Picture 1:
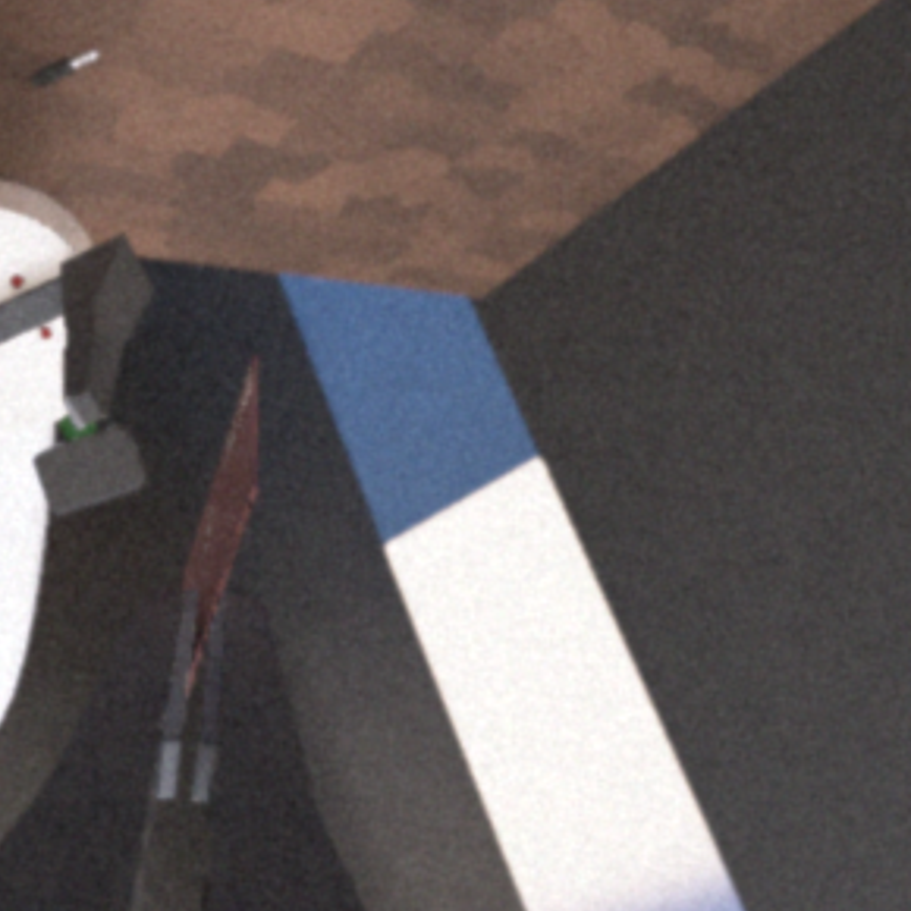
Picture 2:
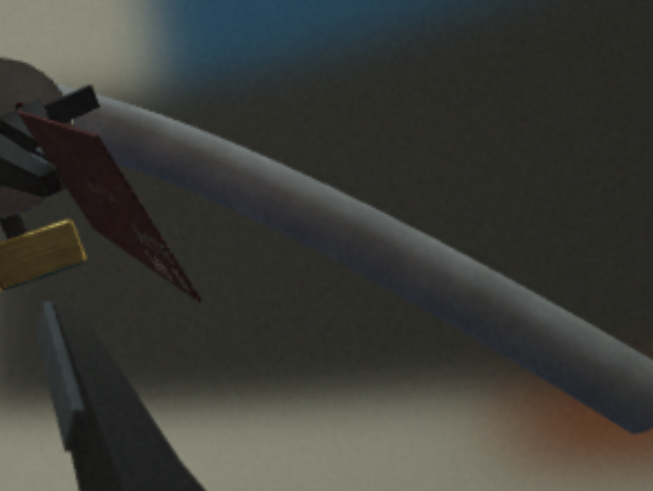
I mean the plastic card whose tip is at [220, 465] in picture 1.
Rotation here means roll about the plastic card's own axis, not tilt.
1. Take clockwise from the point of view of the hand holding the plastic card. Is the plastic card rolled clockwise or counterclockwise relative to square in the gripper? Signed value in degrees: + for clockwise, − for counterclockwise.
10.7
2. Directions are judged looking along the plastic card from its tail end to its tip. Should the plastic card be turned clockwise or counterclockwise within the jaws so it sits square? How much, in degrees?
counterclockwise, 10.7 degrees
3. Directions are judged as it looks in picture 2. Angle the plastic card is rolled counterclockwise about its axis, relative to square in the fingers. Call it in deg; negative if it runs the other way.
10.7
